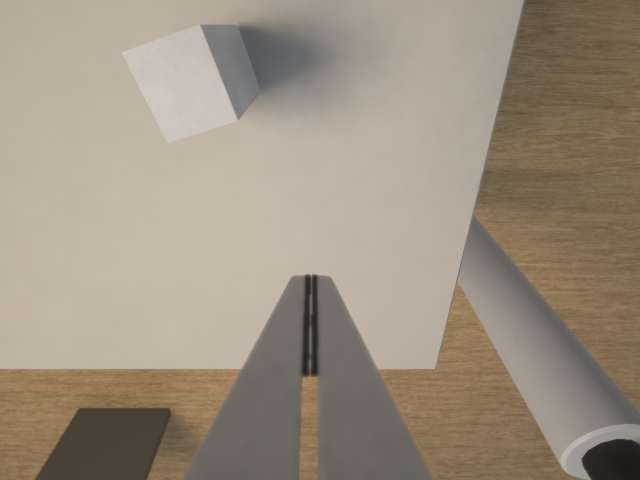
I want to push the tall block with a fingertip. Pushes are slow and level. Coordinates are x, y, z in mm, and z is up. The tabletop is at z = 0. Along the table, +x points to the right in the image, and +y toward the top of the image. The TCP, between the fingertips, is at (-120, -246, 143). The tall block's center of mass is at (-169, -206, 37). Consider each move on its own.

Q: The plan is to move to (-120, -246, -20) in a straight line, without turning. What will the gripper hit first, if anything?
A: The table

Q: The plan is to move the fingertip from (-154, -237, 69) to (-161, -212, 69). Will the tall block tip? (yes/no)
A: yes
